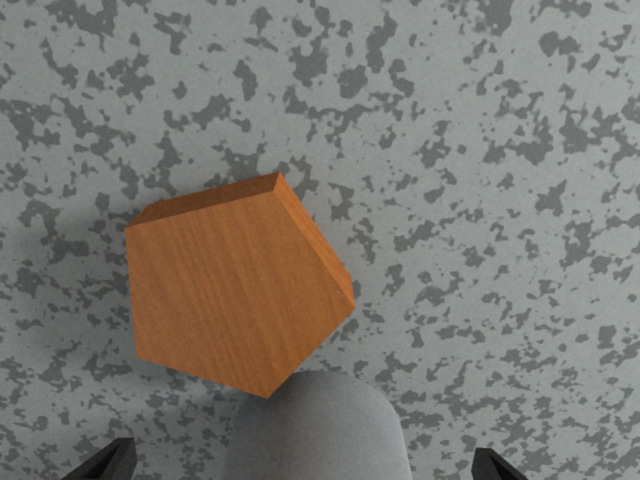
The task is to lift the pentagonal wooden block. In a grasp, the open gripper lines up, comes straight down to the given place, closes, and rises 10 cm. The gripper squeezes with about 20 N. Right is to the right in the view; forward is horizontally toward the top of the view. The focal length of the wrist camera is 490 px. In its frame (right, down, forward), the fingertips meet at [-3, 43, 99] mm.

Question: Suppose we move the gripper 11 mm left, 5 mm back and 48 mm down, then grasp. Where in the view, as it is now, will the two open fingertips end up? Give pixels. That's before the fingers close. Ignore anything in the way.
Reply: [157, 337] and [386, 345]

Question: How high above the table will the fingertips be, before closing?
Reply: 26 mm

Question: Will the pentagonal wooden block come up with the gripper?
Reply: No

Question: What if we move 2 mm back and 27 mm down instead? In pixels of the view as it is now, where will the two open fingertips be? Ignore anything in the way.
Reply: [174, 374] and [441, 383]

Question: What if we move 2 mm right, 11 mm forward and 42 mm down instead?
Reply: [191, 300] and [440, 308]

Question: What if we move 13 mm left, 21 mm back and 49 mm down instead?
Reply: [157, 378] and [376, 384]
